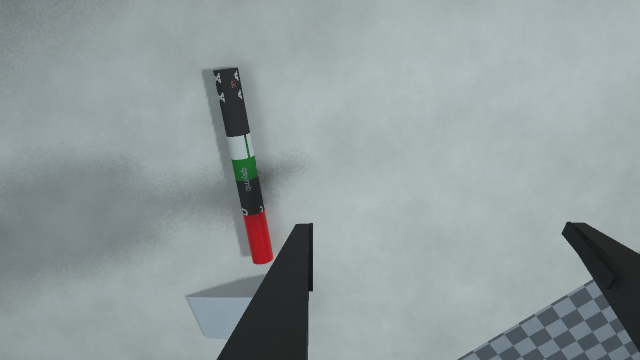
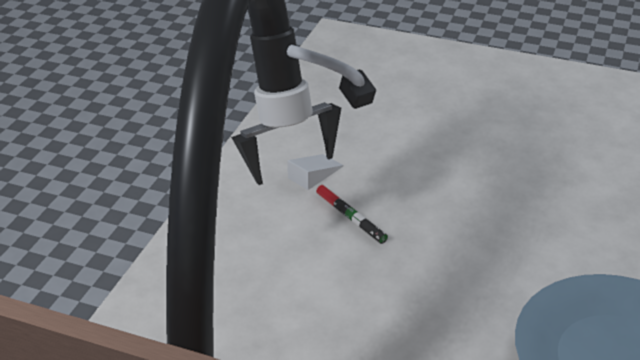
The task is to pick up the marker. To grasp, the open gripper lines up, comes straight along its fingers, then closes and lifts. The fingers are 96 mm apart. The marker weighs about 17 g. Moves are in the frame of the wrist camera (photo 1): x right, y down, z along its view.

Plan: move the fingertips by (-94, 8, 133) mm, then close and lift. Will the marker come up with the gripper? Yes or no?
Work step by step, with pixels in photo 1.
Open fingertips: (187, 216) and (319, 216)
Their height above the table: 9 mm
Way in: clear.
The fingers overlap it by 9 mm from their tips.
Width at the pads: 16 mm
Once gripped, the pads press on it about 10° from head-on.
Weight: about 17 g
Center of mass: (245, 172)
The pads can hold that.
Answer: Yes

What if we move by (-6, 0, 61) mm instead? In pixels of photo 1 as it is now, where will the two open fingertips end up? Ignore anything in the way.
(303, 214) and (479, 213)

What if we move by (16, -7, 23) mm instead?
(351, 206) and (566, 205)

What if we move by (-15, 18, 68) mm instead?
(288, 245) and (459, 244)

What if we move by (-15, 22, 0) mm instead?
(273, 285) and (524, 283)

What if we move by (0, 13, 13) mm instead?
(313, 257) and (543, 255)

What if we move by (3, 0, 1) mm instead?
(321, 228) and (570, 227)
